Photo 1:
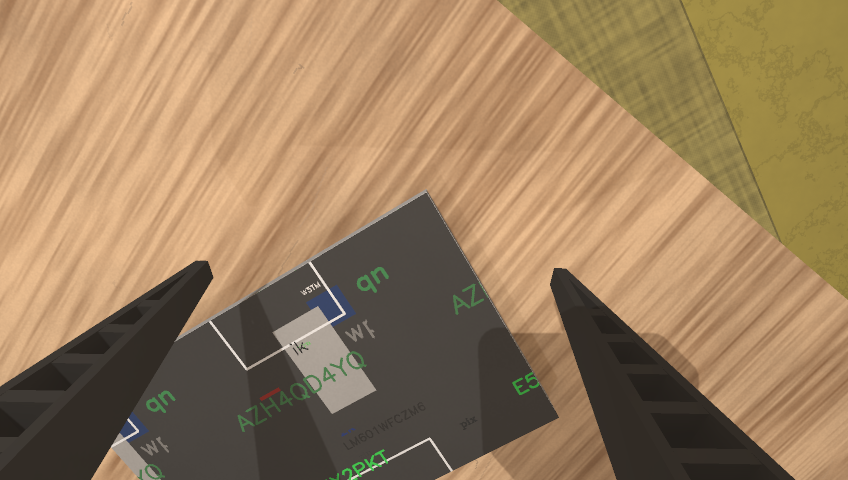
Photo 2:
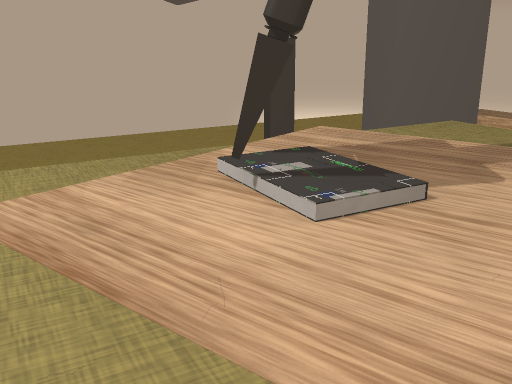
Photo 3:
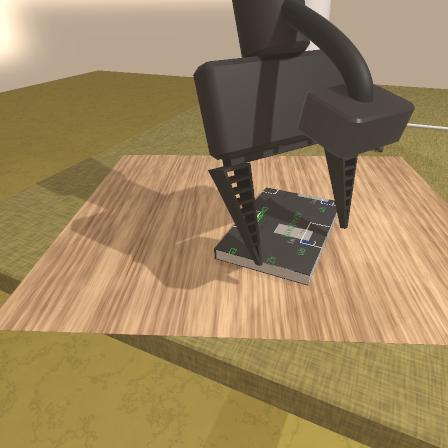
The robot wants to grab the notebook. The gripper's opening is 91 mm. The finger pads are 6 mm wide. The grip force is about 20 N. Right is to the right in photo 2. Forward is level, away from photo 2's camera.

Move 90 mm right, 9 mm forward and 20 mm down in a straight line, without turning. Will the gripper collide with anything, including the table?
Yes.
